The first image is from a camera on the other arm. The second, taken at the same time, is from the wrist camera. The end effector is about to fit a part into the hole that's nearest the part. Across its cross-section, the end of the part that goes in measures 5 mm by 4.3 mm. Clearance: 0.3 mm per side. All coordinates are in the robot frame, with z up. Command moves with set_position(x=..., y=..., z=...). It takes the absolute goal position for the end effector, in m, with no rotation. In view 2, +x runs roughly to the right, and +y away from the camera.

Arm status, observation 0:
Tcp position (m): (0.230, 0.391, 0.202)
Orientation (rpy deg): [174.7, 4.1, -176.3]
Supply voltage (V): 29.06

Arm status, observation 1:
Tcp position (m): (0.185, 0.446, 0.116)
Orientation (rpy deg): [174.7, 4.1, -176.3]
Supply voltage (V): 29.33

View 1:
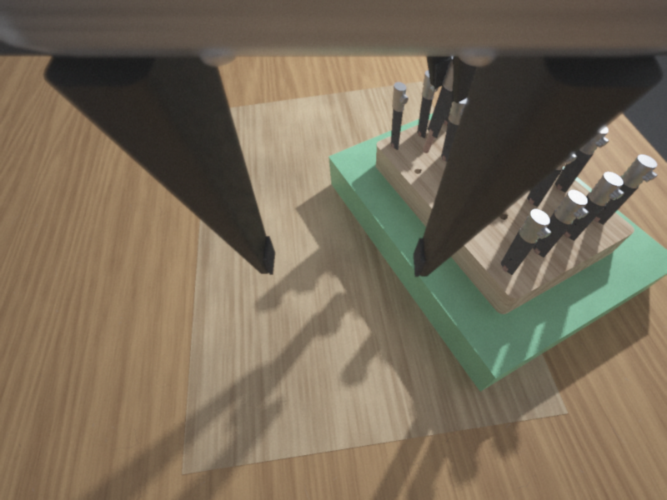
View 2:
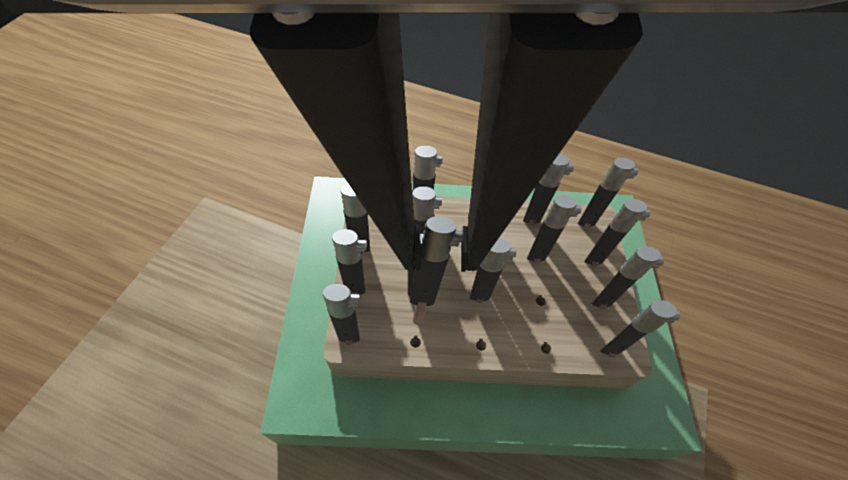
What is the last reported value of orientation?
[174.7, 4.1, -176.3]
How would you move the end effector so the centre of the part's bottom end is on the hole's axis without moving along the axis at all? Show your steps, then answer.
Now at (0.185, 0.446, 0.116)
Move by (0.000, -0.004, 0.000)
x: 0.185 + 0.000 = 0.185
y: 0.446 - 0.004 = 0.442
z: 0.116 + 0.000 = 0.116
So: set_position(x=0.185, y=0.442, z=0.116)
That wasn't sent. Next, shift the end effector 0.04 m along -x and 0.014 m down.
set_position(x=0.145, y=0.446, z=0.102)
